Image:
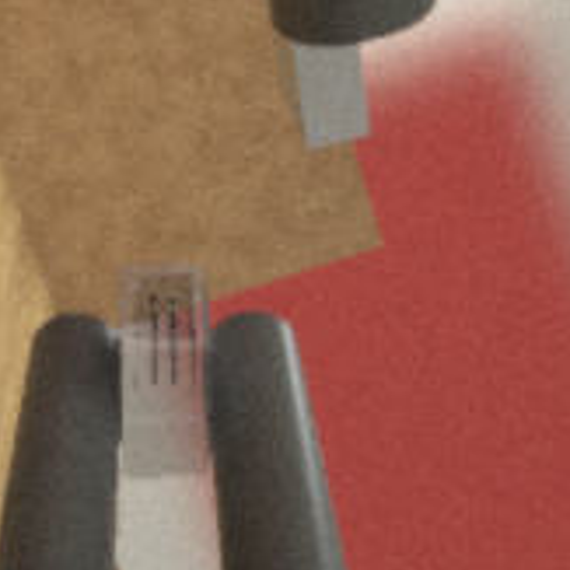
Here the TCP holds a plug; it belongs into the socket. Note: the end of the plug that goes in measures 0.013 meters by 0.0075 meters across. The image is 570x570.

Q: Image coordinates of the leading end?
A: [324, 114]
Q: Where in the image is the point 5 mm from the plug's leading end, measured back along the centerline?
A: [319, 80]
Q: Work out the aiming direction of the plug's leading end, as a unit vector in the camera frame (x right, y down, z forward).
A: [0.21, 0.82, 0.53]
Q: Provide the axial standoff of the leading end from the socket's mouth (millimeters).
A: 28.2 mm
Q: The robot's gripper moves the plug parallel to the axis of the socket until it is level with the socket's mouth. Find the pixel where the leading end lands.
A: [310, 295]
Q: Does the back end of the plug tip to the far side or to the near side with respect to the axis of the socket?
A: near side
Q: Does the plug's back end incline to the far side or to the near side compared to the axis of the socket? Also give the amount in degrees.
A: near side, 5°
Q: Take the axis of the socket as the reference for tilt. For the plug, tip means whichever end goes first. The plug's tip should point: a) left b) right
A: a
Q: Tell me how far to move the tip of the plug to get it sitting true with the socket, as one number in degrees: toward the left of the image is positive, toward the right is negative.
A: 10°
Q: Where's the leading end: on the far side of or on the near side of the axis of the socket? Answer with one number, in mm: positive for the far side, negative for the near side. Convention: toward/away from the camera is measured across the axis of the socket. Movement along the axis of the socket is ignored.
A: 3.7
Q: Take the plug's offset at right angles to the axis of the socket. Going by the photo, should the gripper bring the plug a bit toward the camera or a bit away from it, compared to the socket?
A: A bit toward the camera, 3.7 mm.
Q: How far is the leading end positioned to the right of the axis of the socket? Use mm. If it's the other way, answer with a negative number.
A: 19.7
